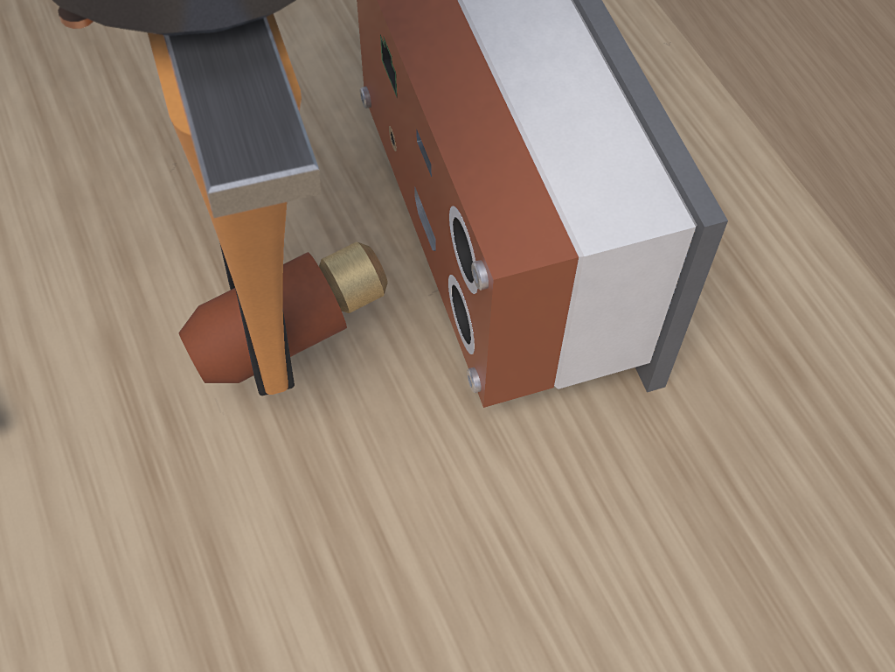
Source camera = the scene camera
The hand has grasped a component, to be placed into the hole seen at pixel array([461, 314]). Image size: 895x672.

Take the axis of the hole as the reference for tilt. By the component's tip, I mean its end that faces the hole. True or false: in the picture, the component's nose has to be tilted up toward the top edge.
False
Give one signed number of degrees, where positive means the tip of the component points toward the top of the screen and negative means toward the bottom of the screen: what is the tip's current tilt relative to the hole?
12
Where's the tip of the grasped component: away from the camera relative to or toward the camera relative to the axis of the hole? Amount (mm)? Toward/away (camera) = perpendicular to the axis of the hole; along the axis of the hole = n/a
toward, 1 mm
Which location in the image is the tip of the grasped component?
(377, 264)
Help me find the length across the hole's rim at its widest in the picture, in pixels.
62 px
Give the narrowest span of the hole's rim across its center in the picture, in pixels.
11 px
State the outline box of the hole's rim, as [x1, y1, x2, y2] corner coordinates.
[451, 284, 471, 344]
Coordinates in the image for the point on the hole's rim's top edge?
(453, 284)
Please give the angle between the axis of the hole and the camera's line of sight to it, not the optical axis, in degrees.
79 degrees
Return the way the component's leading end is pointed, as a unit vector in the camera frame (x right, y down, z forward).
[0.87, -0.45, 0.18]
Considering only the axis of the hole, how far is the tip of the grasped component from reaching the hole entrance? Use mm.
17 mm
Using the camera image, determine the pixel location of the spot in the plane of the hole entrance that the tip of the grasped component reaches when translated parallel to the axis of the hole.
(444, 247)
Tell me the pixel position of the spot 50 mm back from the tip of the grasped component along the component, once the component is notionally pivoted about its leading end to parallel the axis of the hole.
(176, 317)
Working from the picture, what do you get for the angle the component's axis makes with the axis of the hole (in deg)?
12 degrees
